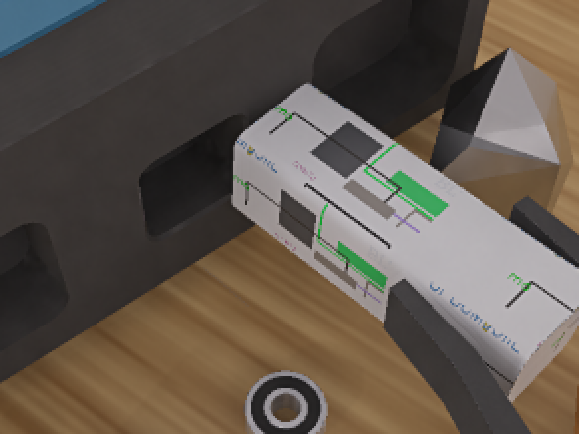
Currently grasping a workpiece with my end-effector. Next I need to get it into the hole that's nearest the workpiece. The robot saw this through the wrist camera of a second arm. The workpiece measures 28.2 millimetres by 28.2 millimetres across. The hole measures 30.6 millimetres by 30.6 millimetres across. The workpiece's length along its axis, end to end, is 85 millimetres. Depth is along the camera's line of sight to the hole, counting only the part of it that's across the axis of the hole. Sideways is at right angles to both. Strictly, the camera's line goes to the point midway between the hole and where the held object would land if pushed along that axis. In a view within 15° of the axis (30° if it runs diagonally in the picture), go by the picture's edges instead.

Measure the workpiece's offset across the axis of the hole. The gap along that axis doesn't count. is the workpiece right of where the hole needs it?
yes

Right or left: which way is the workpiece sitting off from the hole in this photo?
right

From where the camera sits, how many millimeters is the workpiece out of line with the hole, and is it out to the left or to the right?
19.6 mm, to the right

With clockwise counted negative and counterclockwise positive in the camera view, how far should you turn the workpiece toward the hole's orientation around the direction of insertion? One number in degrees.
+4°

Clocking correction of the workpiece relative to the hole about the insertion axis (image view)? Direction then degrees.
CCW 4 deg

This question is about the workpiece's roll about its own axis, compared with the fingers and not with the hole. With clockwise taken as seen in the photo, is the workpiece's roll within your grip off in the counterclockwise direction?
No

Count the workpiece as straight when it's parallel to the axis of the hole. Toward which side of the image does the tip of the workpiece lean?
Left
